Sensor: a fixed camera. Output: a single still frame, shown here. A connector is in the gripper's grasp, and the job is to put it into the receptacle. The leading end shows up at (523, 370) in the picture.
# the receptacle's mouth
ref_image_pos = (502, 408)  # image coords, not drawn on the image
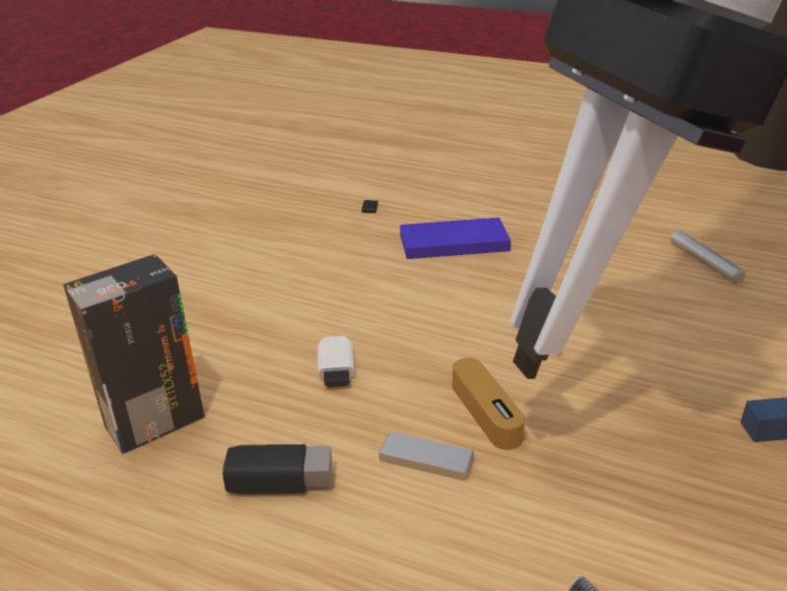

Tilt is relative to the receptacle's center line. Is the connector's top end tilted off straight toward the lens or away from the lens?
Away from the lens, 7 degrees.

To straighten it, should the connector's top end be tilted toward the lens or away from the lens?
Toward the lens, 7 degrees.

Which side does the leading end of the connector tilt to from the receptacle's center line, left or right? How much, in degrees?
Left, 12°

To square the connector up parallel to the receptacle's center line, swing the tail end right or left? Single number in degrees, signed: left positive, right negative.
12

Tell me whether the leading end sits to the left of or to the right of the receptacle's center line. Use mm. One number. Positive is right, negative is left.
8.5

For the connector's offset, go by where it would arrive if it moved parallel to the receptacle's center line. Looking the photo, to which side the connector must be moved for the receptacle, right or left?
Left

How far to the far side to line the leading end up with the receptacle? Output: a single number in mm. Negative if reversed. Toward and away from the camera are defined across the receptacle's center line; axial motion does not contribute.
15.0

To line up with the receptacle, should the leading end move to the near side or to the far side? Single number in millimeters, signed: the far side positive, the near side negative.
15.0
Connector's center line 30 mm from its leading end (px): (543, 314)
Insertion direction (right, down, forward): [0.02, 0.84, 0.55]
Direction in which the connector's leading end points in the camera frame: [-0.21, 0.86, 0.46]
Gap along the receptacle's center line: 37.9 mm
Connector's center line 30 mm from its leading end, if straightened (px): (528, 316)
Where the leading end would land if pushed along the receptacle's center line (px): (518, 431)
